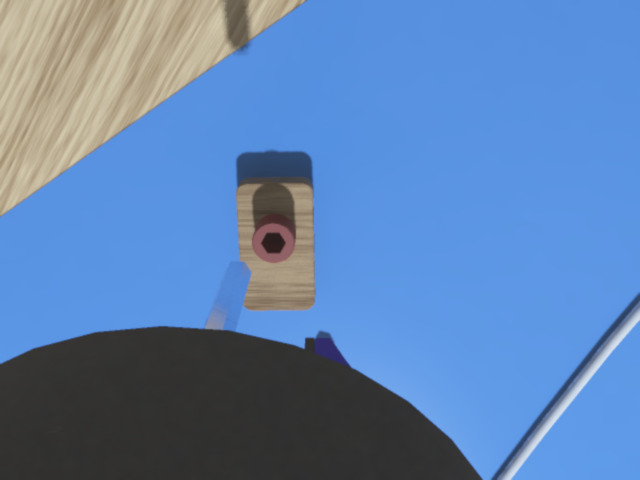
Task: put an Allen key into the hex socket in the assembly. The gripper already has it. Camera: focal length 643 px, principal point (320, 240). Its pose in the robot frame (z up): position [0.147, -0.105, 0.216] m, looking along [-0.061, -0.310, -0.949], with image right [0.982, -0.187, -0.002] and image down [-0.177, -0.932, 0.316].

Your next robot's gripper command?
Move the Allen key 7.5 mm right and 0.8 mm to the far side. Then guide it straight in.
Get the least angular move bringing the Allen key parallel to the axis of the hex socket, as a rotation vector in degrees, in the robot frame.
[0, 0, 0]
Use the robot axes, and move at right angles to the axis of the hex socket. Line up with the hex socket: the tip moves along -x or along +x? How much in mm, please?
+x, 6.3 mm
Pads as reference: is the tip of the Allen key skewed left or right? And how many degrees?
0 deg
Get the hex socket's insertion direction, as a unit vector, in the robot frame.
[0.00, 0.00, -1.00]
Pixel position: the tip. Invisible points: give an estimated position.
(238, 271)
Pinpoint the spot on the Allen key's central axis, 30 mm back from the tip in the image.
(221, 322)
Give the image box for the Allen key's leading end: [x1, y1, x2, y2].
[226, 262, 249, 281]
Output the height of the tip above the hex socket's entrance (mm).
32.5 mm
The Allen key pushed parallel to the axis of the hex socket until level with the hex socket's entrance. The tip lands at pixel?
(250, 234)
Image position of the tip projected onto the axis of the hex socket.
(264, 282)
